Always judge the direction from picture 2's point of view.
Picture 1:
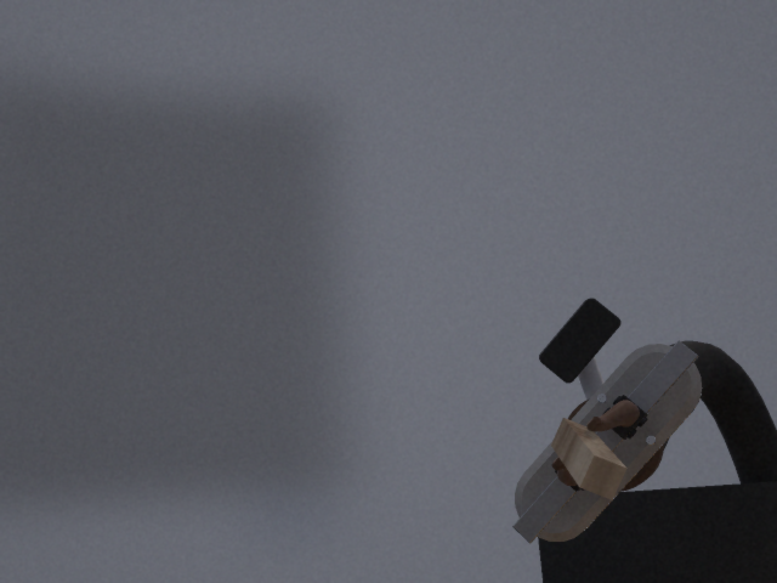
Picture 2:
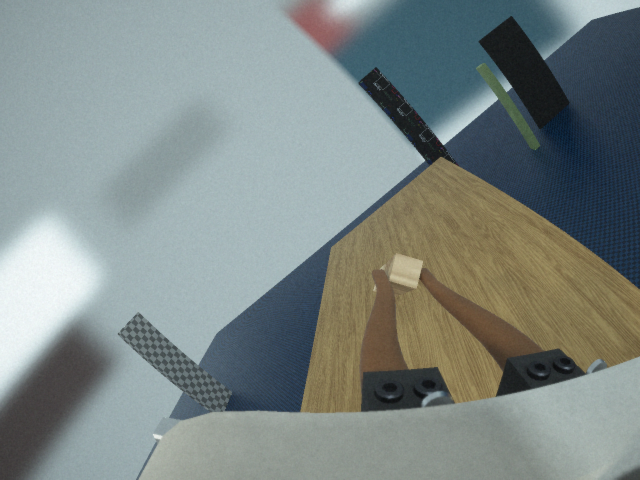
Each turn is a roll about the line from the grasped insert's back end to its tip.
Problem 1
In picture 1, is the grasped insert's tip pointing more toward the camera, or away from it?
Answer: toward

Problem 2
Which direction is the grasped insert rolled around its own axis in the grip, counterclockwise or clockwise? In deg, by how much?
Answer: clockwise, 17°
